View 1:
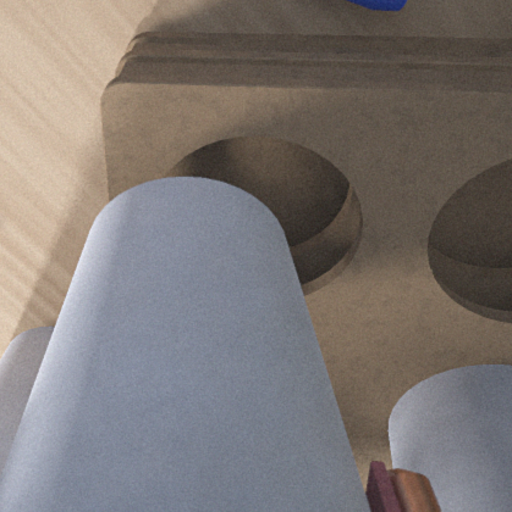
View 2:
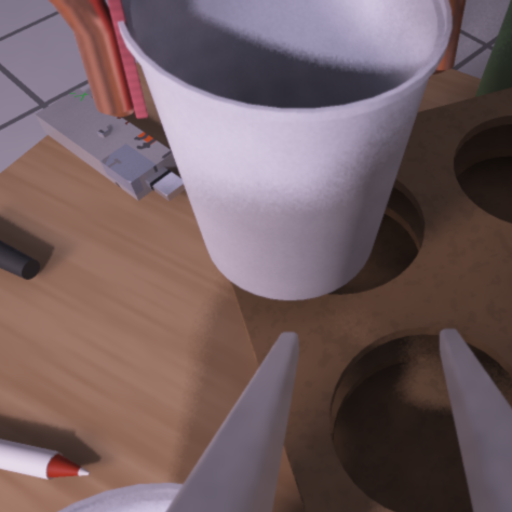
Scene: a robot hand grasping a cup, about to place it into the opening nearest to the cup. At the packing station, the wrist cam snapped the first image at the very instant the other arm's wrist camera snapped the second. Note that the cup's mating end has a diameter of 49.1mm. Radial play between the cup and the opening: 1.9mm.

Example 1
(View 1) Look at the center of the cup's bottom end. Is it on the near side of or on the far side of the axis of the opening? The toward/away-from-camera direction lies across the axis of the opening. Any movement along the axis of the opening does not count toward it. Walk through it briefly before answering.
View 1: leading end at [186, 255], opening at [254, 225]
View 2: leading end at [290, 228], opening at [340, 224]
Let g be the gap along the axis, d the offset away from view 1's camera, and s the offset to the right in view 1
s ≈ -16.3 mm
In view 1 it looks 7.7 mm out along the axis: 0.63 g + 0.77 d + 0.07 s = 7.7
In view 2 it looks -0.5 mm out along the axis: 0.64 g - 0.74 d + 0.2 s = -0.5
Solving: g = 9.0 mm, d = 4.1 mm
Answer: far side

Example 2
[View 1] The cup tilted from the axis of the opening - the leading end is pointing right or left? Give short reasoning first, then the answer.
Leading end at [186, 255]
50 mm back along its center line: [181, 478]
If it were straight, that would be at [155, 465]
The difference has a component of 25.8 px right
At about 5.97 px/mm, that's 25.8 / 5.97 = 4.3 mm
Its tail end leans asin(4.3 / 50) = 5° that way, so its leading end points left
Answer: left

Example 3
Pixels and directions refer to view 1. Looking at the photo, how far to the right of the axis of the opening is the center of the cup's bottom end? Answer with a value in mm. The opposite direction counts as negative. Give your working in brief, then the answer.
Leading end at [186, 255], opening at [254, 225]
Gap along the axis ≈ 8.9 mm
Pushed straight in, it lands at [190, 231]
Its miss has a component of 63.9 px left
Scale that way ≈ 3.92 px/mm
Offset = 63.9 / 3.92 = 16.3 mm
Answer: -16.3

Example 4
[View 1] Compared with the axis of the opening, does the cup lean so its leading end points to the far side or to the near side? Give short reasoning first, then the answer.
Leading end at [186, 255]
50 mm back along its center line: [181, 478]
If it were straight, that would be at [155, 465]
The difference has a component of 10.6 px to the far side
At about 3.65 px/mm, that's 10.6 / 3.65 = 2.9 mm
Its tail end leans asin(2.9 / 50) = 3° that way, so its leading end points to the near side
Answer: near side
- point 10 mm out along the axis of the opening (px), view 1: [254, 253]
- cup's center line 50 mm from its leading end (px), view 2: [289, 92]
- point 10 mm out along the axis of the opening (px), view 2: [339, 202]
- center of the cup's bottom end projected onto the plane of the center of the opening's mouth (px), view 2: [293, 247]
